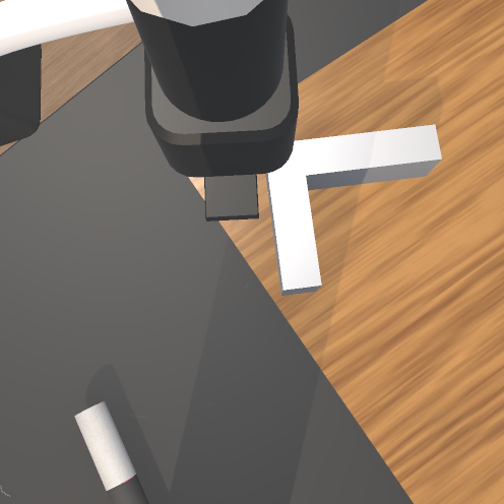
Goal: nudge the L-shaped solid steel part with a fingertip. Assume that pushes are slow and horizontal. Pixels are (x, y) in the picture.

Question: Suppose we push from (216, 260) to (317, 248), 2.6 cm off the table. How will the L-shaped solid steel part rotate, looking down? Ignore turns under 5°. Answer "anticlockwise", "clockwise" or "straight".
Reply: anticlockwise
